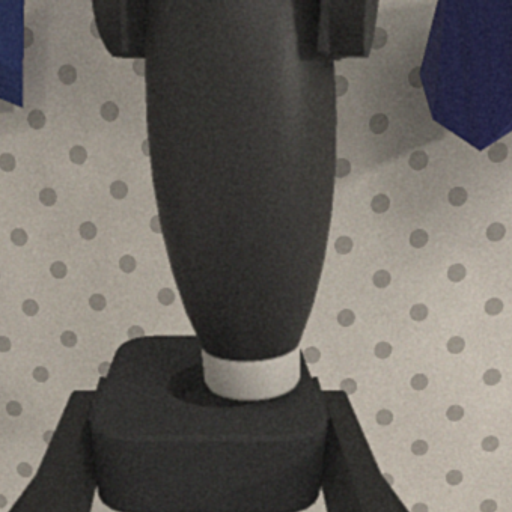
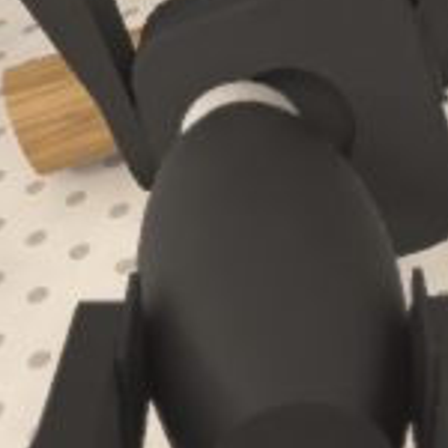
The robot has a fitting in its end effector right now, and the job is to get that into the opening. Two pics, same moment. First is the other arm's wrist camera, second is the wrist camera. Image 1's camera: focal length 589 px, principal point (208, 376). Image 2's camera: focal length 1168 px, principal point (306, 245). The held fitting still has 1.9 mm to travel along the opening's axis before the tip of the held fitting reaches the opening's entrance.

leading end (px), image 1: (252, 379)
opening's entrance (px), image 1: (219, 382)
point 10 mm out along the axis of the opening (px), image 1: (220, 335)
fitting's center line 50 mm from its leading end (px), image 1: (239, 92)
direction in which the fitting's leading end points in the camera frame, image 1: [0.07, 0.91, 0.41]
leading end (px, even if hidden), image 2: (242, 138)
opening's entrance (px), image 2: (287, 134)
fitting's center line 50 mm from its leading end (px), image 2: (273, 321)
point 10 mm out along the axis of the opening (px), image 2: (289, 164)
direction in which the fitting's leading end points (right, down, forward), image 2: [-0.12, -0.48, 0.87]
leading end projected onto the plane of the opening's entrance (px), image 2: (242, 132)
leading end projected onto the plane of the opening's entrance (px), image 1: (251, 388)
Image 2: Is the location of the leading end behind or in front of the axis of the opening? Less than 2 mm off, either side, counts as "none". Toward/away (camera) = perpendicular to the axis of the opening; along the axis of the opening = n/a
none
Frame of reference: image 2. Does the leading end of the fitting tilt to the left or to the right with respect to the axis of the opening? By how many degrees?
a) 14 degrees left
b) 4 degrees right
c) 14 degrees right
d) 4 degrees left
d
